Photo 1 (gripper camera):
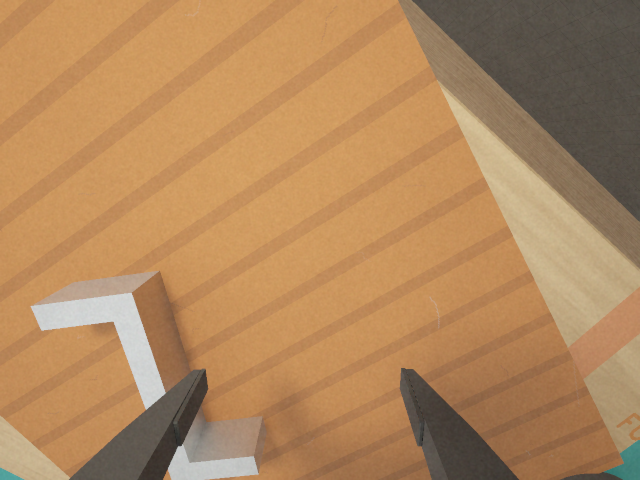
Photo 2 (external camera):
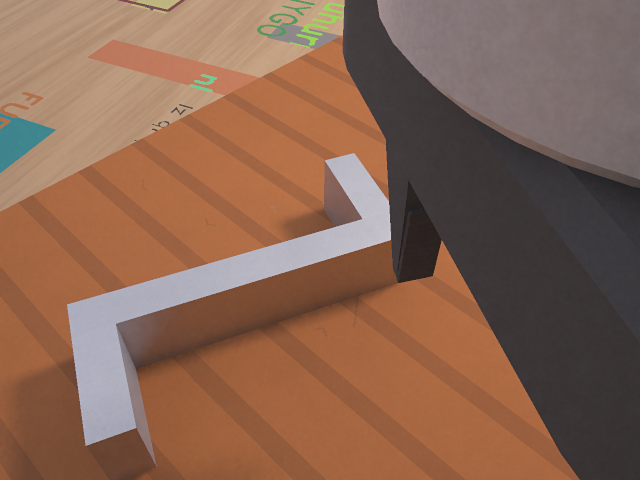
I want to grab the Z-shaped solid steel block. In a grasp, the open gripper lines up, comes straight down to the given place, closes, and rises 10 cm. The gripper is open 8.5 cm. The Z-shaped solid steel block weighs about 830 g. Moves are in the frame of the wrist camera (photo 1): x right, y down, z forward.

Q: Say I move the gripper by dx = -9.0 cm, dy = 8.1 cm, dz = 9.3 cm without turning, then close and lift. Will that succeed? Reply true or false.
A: false

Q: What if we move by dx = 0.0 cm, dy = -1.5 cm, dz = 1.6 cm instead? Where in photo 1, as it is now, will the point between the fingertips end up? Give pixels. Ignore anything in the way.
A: (305, 334)

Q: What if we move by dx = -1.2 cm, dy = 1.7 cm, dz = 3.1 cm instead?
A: (283, 384)

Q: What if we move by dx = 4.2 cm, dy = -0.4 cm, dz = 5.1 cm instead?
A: (378, 335)

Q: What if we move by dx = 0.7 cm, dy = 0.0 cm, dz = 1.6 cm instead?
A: (318, 364)
